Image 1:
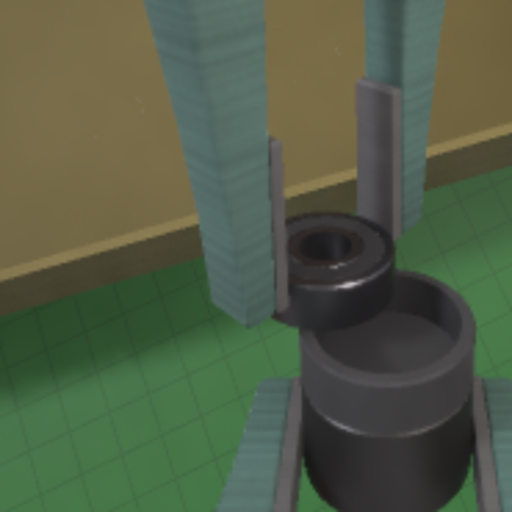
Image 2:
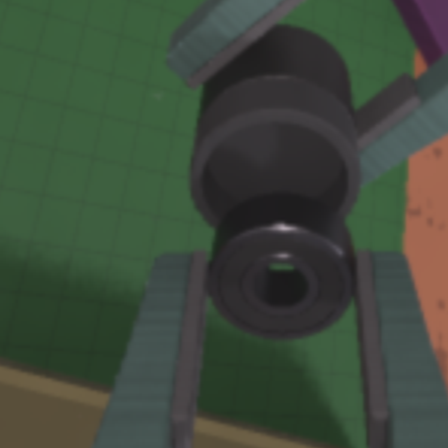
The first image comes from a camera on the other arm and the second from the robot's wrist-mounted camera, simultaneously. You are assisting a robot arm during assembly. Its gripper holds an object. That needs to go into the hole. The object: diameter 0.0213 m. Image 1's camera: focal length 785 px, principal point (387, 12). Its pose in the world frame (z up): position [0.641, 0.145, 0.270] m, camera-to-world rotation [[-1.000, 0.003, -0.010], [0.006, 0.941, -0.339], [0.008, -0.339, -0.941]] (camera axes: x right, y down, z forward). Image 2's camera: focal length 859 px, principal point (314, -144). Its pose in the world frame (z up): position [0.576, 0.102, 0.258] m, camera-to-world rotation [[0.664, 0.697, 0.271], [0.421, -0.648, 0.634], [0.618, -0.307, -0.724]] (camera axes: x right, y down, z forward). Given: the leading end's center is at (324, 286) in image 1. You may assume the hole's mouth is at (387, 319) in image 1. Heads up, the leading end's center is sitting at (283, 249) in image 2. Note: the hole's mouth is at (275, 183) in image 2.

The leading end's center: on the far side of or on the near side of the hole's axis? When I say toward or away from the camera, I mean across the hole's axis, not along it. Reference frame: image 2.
Far side

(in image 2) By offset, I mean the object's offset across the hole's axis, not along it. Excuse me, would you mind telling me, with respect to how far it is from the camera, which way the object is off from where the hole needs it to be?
Too far from the camera
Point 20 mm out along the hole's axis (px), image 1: (387, 196)
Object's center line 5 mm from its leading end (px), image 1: (325, 256)
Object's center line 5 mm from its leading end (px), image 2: (281, 275)
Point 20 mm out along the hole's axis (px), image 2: (272, 294)
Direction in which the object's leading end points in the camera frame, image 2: [0.02, -0.34, 0.94]
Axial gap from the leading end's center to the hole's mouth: 0.6 mm
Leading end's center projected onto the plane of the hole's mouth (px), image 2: (283, 246)
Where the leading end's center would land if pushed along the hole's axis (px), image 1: (324, 289)
